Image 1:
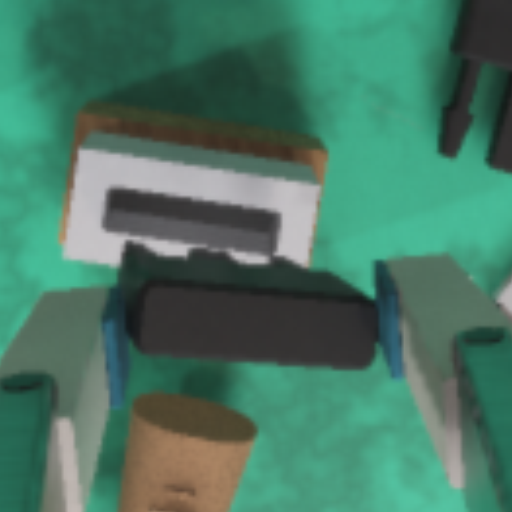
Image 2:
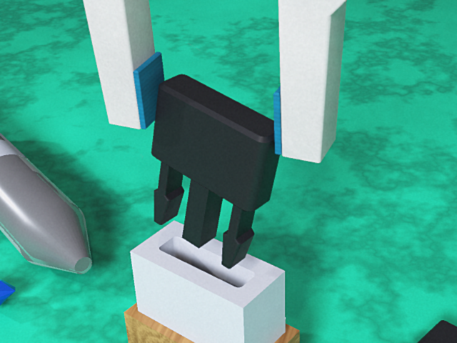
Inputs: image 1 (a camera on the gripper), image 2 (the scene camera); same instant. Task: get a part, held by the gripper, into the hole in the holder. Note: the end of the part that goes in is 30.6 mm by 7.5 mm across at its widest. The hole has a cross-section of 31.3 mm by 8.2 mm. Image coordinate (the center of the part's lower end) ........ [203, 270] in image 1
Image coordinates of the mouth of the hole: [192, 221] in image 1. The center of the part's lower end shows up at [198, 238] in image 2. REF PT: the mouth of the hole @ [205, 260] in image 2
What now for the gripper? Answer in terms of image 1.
Swing the part's back end 11 degrees to the left and 3 degrees toward the bottom of the picture, pivoting on its leading end. Move the part 2 mm to the left and 6 mm toward the top of the picture. Then slide it straight in.

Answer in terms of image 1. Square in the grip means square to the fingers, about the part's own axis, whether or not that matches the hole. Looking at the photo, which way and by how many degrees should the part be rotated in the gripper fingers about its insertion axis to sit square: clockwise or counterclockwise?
counterclockwise, 13°
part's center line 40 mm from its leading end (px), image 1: [256, 321]
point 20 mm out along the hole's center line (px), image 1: [190, 245]
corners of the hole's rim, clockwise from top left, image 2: [157, 248], [175, 235], [257, 273], [239, 289]
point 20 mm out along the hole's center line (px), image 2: [201, 204]
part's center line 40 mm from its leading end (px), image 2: [219, 115]
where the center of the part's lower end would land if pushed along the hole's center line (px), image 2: [201, 274]
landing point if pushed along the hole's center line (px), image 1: [203, 254]
